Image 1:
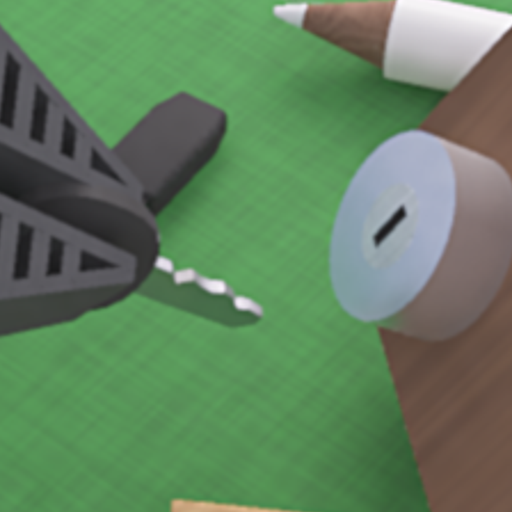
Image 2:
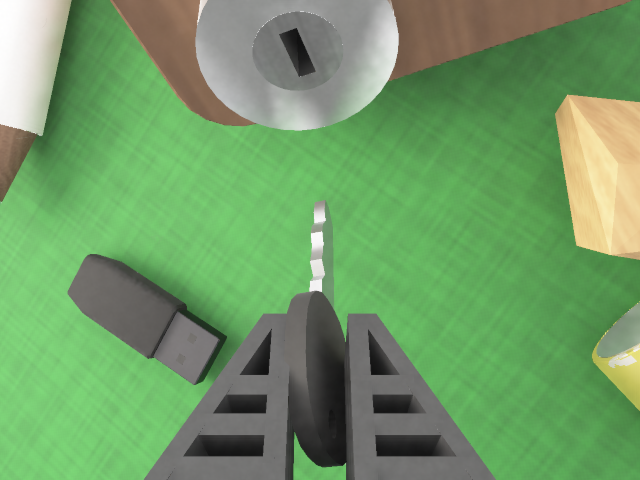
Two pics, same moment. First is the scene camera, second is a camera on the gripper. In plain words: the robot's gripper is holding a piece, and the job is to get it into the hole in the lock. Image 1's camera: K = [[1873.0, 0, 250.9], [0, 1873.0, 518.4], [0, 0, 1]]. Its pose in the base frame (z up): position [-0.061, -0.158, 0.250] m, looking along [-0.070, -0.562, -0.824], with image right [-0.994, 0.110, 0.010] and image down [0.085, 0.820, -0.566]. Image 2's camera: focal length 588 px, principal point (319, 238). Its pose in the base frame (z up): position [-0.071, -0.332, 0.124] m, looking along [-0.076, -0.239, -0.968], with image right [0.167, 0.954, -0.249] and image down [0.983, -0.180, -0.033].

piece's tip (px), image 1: (258, 316)
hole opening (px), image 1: (389, 226)
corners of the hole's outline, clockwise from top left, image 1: (403, 202), (407, 215), (376, 249), (372, 236)
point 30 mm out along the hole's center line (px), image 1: (227, 166)
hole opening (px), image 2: (298, 53)
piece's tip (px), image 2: (321, 204)
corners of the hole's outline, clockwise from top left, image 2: (278, 34), (296, 27), (316, 71), (299, 77)
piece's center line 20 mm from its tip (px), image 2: (322, 296)
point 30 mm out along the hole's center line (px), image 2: (307, 208)
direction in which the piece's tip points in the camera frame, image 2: [0.00, -0.80, 0.60]
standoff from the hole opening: 0.0009 m
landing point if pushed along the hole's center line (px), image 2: (321, 201)
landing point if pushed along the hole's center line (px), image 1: (262, 317)
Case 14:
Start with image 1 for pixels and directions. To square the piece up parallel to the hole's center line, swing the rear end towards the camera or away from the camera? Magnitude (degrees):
3° towards
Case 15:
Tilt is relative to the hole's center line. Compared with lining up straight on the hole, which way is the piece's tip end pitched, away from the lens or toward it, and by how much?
Toward the lens, 3°
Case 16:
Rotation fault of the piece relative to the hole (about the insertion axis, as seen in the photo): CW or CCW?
CW
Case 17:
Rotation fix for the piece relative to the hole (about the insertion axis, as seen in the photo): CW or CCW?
CCW
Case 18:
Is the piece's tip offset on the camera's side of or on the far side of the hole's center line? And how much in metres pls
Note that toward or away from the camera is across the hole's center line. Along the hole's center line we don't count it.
0.0258 m to the far side
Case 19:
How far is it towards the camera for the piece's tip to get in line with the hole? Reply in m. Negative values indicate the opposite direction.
0.0258
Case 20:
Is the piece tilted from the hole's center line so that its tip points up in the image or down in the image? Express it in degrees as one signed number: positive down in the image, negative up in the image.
2
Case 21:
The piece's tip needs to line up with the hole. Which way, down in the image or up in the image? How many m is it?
0.0198 m up
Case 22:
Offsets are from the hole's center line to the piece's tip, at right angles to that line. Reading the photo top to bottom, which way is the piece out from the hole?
Toward the bottom
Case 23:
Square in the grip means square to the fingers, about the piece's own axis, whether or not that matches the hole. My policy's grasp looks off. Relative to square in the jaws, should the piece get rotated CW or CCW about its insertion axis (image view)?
CW
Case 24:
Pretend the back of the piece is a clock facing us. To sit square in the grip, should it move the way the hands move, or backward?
It should move the way the hands move, 18°.
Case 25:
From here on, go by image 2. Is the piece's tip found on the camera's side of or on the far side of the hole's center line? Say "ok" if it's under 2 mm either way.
far side
